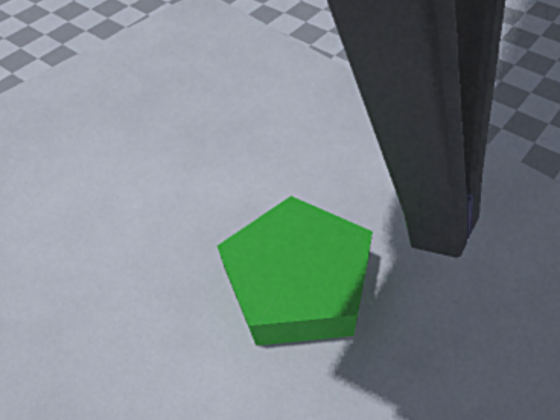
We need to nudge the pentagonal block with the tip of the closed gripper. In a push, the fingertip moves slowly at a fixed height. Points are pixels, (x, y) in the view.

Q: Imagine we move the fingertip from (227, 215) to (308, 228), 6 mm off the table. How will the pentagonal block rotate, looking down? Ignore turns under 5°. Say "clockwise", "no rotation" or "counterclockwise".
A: clockwise
